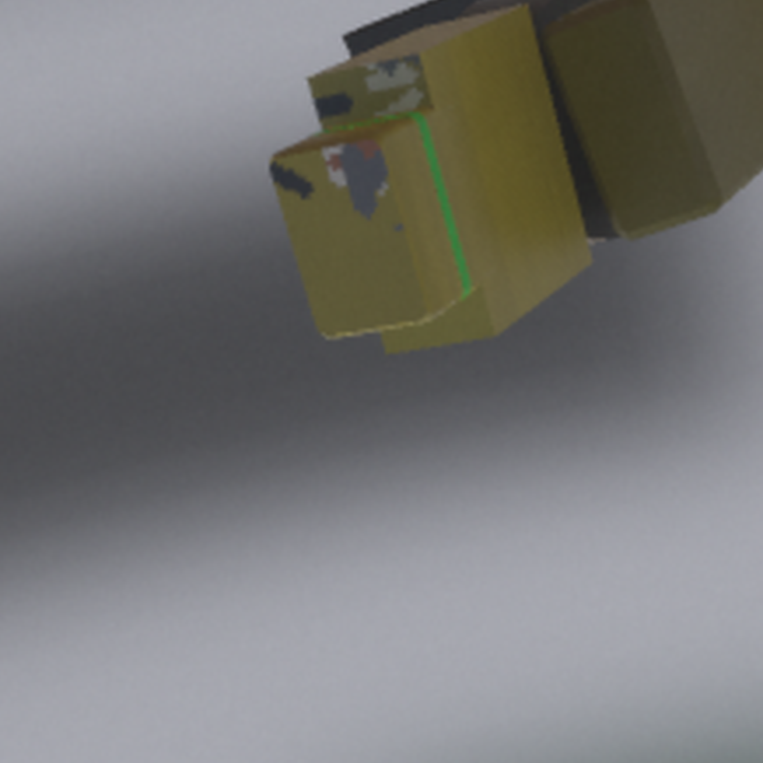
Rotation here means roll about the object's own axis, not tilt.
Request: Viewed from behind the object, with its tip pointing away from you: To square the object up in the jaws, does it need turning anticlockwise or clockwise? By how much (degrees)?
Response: 8° clockwise
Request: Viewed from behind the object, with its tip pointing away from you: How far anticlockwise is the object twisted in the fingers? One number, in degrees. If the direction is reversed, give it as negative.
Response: +8
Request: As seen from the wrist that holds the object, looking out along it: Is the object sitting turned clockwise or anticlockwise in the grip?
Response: Anticlockwise
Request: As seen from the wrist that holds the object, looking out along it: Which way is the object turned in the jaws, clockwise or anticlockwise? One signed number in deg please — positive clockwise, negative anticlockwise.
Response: -8
